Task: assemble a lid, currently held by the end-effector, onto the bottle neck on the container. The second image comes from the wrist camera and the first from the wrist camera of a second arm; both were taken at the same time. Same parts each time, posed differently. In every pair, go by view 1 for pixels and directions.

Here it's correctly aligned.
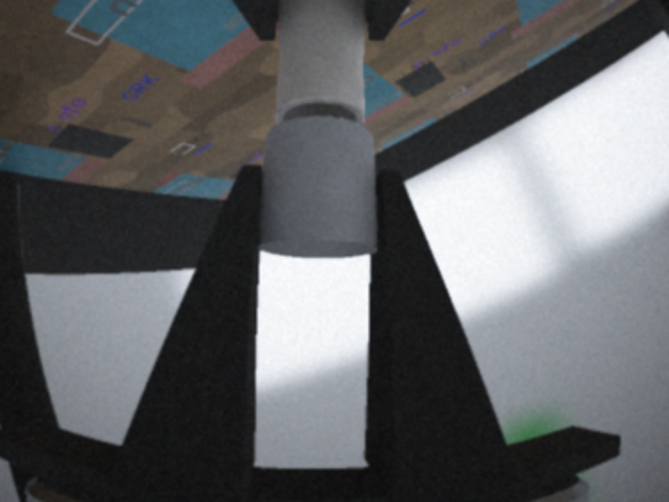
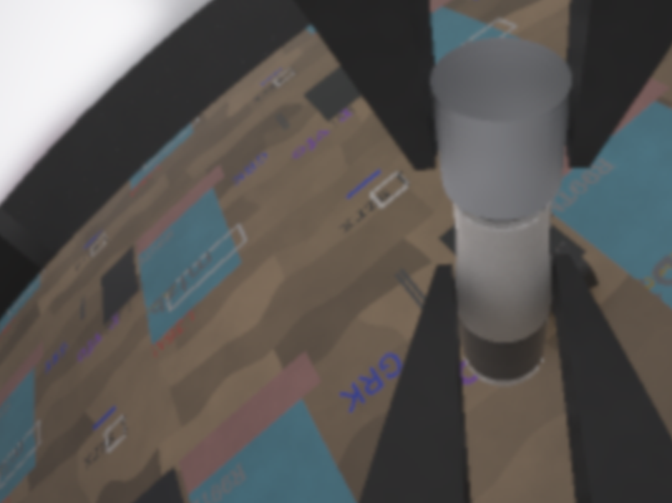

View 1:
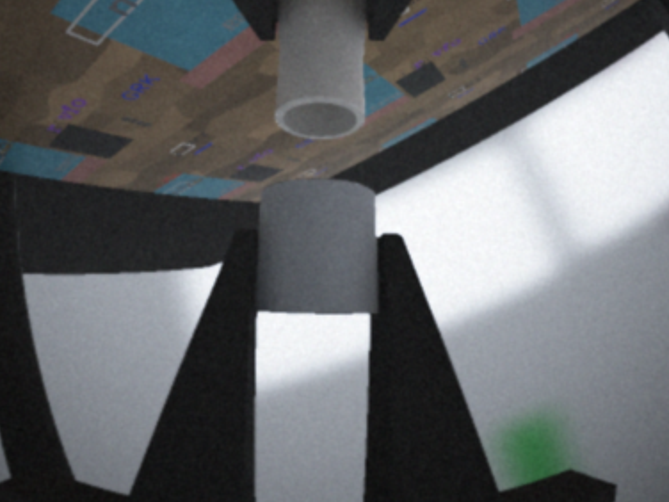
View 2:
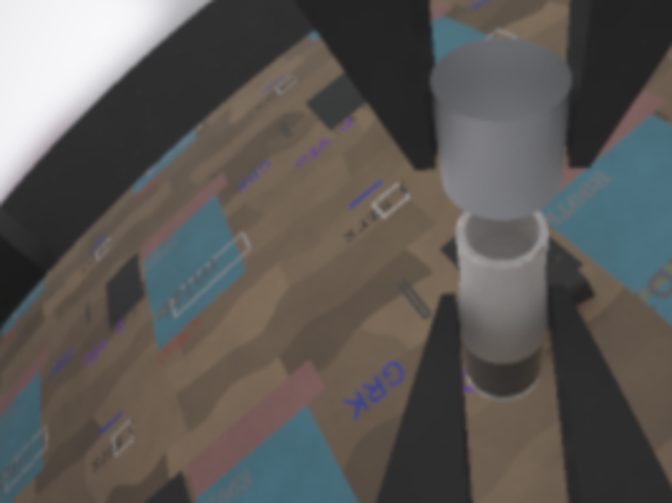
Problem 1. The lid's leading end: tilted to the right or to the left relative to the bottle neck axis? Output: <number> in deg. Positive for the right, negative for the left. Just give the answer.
0
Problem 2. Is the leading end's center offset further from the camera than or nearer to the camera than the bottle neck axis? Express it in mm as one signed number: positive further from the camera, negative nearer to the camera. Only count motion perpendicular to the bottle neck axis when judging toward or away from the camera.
0.1
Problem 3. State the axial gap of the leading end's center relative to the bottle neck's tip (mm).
18.8

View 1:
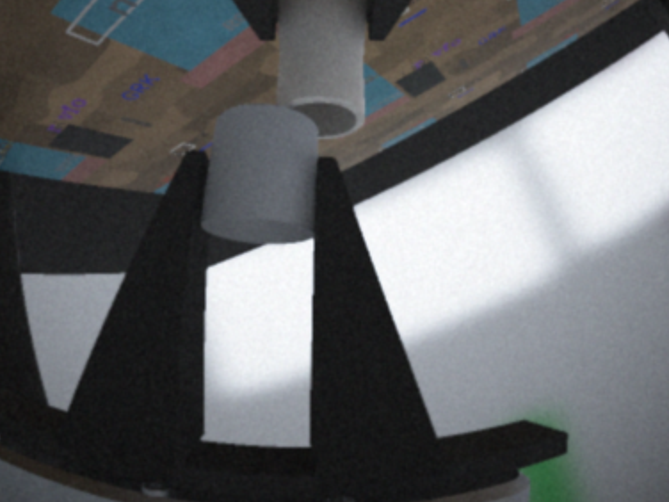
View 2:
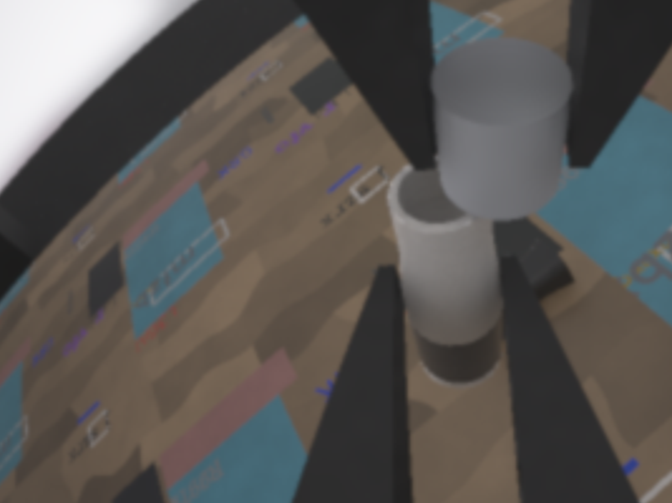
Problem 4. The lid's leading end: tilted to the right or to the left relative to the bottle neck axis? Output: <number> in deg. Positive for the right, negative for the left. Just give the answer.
1
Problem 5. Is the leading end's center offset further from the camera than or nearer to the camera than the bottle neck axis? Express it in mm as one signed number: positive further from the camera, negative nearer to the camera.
3.8
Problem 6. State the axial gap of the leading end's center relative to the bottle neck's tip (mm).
1.2

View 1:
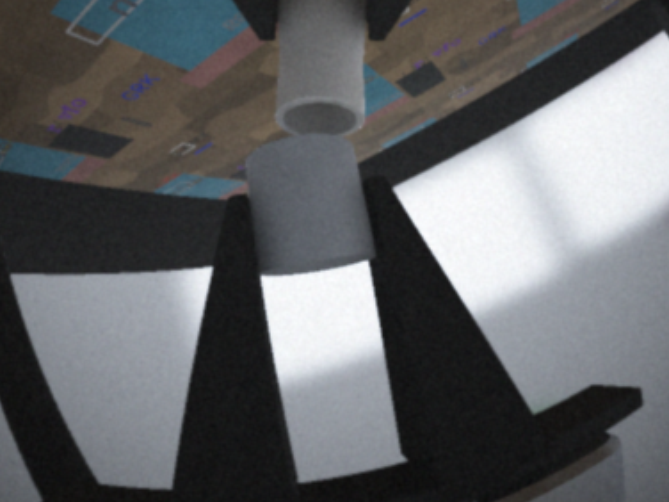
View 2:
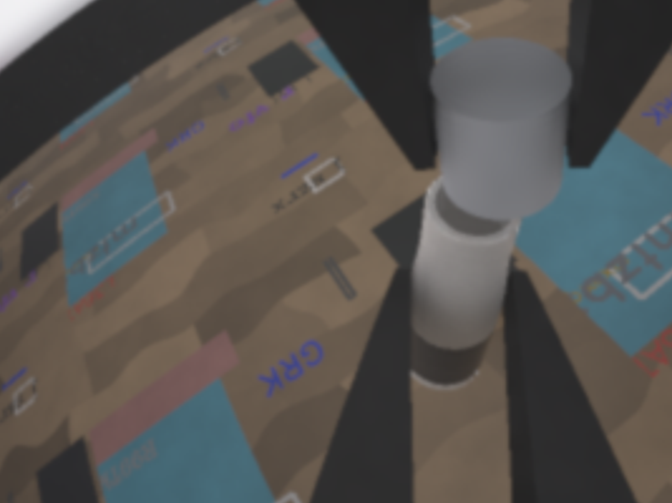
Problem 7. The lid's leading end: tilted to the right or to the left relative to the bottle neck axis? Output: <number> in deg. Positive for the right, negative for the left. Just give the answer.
-10
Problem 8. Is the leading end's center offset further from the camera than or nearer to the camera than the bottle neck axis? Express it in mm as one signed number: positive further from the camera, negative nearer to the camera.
1.1
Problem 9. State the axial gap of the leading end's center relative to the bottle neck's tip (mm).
8.9

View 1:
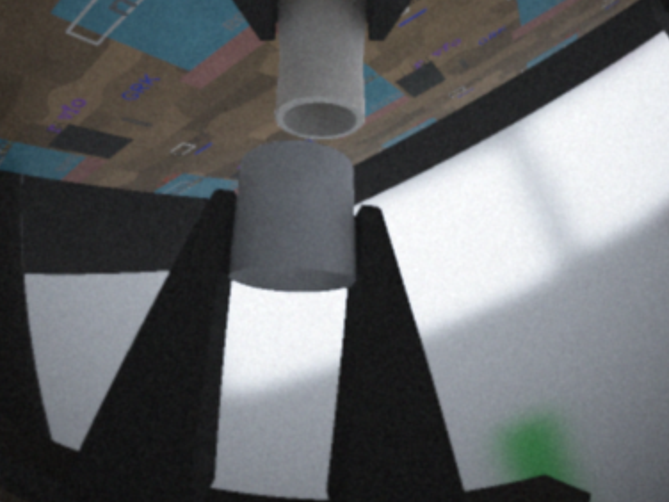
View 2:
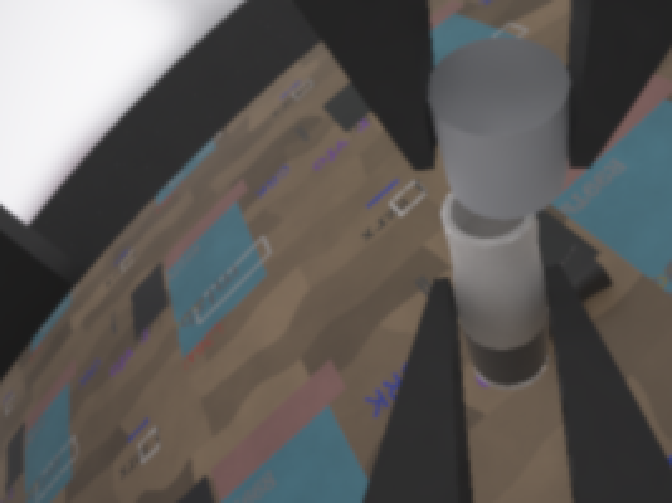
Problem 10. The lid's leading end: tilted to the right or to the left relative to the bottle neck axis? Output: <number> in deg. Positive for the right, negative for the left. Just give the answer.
0
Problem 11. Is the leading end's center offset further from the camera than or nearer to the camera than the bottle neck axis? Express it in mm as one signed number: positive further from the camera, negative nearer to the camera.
-0.6
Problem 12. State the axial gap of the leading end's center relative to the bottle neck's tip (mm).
12.6
